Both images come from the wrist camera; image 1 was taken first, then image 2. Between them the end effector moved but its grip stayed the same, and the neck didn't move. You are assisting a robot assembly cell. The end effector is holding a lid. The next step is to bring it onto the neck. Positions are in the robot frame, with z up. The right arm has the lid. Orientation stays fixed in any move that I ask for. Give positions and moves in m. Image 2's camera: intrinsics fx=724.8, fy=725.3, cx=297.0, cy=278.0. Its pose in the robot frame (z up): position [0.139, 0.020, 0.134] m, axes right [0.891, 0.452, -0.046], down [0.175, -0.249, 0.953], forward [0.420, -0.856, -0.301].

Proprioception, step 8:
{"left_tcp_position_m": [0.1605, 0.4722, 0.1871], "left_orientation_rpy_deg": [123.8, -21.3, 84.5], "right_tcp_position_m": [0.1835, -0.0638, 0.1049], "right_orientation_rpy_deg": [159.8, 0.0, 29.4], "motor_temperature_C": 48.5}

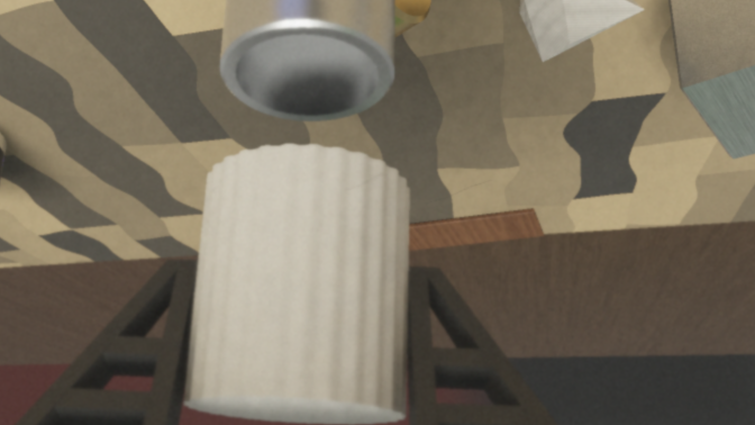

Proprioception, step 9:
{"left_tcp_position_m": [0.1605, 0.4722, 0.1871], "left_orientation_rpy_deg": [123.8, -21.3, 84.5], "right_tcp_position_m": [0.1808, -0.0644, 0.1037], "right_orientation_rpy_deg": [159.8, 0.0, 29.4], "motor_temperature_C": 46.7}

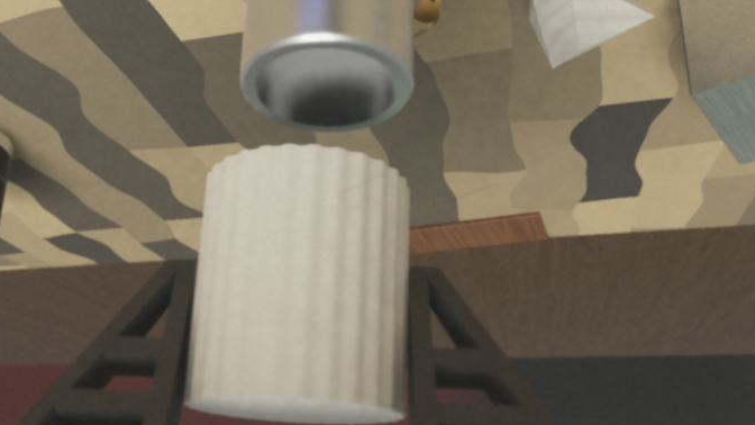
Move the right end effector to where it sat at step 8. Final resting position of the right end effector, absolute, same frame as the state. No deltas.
[0.1835, -0.0638, 0.1049]
